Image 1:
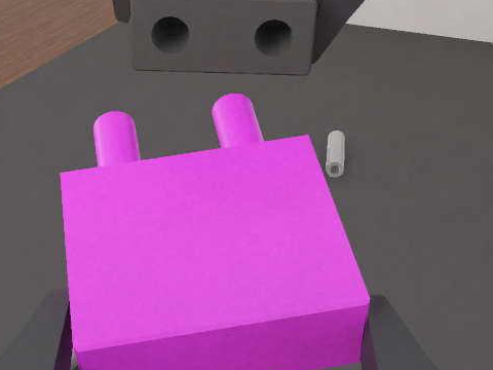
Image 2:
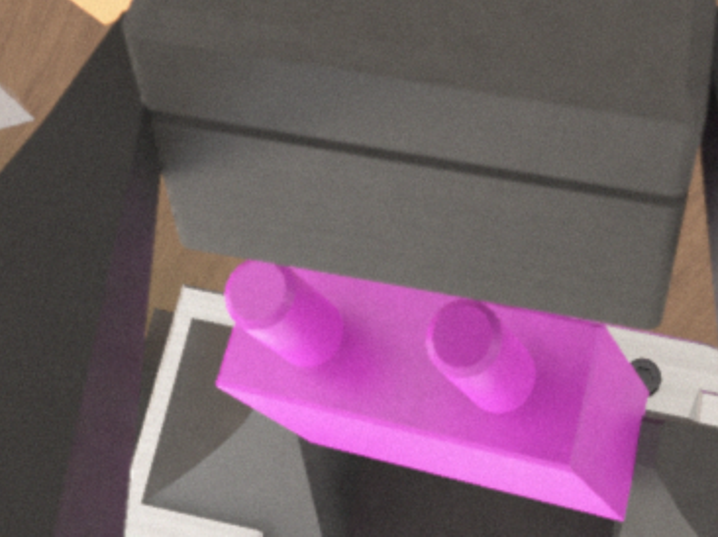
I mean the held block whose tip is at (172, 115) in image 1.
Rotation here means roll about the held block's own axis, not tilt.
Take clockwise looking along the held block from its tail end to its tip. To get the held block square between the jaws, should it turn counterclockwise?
No
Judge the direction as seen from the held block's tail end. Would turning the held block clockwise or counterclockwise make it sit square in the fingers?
Clockwise
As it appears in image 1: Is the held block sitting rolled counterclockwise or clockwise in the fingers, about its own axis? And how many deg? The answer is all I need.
3° counterclockwise
